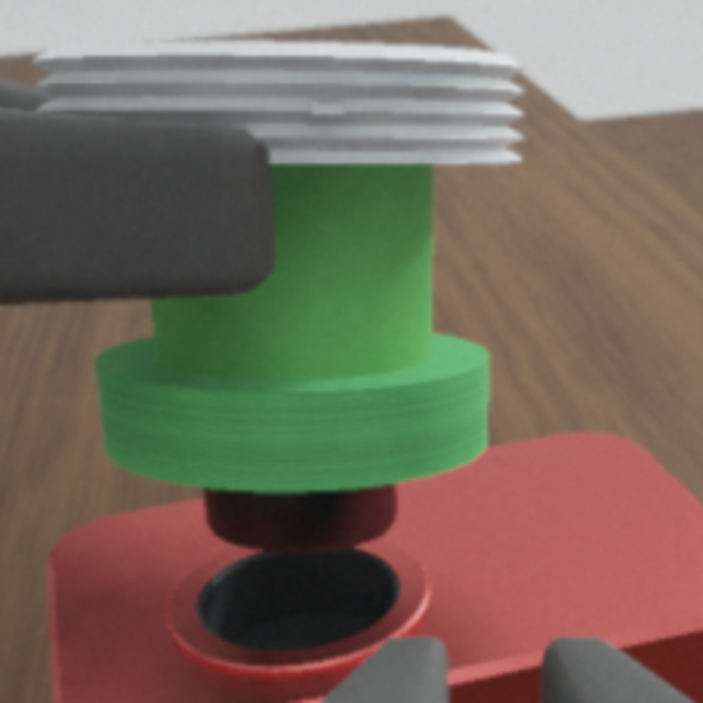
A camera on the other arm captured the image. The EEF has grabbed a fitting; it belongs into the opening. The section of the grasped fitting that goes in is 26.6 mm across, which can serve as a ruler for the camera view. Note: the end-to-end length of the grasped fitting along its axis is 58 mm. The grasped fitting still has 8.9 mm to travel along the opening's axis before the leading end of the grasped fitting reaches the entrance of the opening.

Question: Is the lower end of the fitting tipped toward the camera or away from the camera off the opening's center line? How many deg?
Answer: toward, 10.3°
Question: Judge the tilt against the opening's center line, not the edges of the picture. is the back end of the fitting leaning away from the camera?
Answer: yes
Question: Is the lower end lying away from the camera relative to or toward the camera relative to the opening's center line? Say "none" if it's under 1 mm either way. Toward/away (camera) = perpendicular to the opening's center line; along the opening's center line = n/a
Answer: away
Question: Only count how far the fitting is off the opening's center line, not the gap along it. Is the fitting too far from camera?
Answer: Yes
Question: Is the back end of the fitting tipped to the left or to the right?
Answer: right
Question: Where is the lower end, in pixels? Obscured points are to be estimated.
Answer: (302, 524)
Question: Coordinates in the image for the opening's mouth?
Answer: (298, 593)
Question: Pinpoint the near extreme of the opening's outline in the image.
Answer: (305, 645)
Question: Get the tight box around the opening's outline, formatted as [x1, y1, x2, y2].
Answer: [201, 545, 394, 647]
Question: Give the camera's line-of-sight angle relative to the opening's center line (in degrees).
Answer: 59.4°
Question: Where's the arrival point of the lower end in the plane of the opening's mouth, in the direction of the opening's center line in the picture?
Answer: (310, 579)
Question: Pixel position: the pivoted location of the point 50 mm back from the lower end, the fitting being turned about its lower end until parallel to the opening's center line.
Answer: (247, 138)
